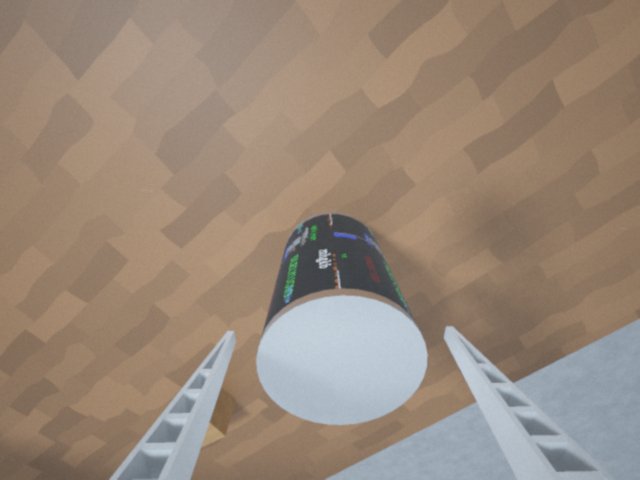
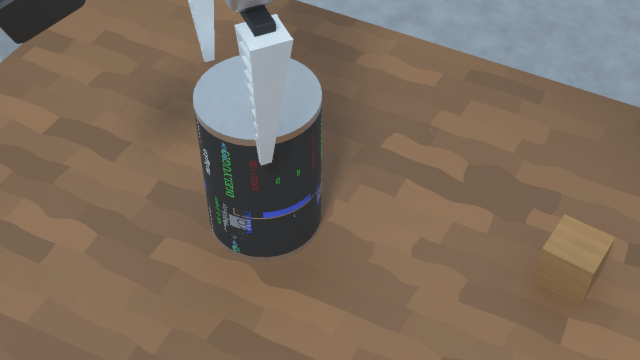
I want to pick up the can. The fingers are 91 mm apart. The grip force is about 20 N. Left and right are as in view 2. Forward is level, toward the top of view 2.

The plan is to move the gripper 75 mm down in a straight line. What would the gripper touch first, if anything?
Nothing
